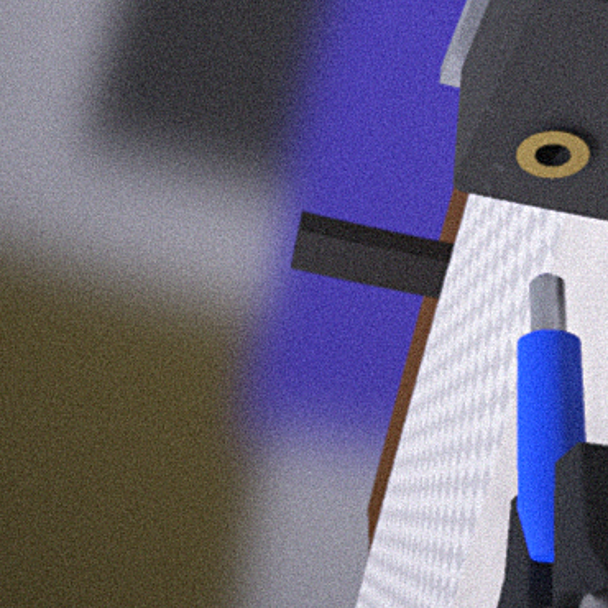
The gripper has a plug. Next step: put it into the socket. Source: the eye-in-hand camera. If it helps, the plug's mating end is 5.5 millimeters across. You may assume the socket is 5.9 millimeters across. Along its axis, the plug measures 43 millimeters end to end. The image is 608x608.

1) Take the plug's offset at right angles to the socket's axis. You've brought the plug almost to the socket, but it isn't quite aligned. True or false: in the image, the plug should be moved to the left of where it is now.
False
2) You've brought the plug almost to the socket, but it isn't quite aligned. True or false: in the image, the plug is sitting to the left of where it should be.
True
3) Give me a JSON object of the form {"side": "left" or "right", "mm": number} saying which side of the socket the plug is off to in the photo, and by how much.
{"side": "left", "mm": 1.3}
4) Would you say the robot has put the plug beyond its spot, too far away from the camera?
Yes
